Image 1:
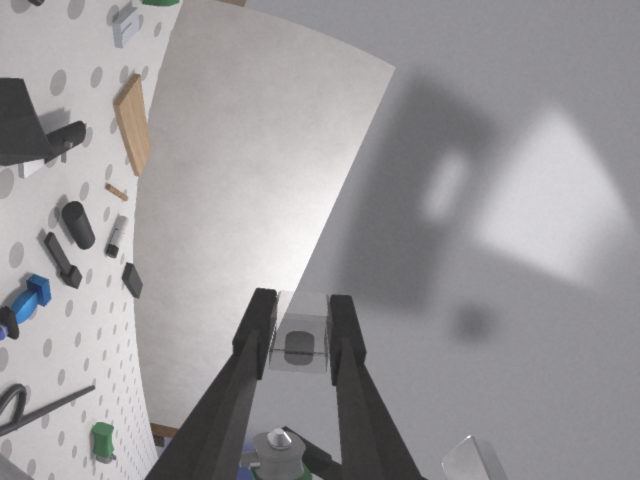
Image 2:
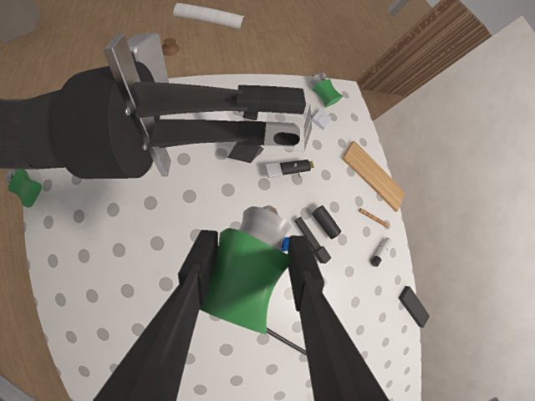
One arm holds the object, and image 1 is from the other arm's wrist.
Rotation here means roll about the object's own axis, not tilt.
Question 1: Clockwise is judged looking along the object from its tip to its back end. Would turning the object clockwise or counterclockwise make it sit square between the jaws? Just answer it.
clockwise
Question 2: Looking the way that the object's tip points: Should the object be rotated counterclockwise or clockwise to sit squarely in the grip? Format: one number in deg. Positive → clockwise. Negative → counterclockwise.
-23
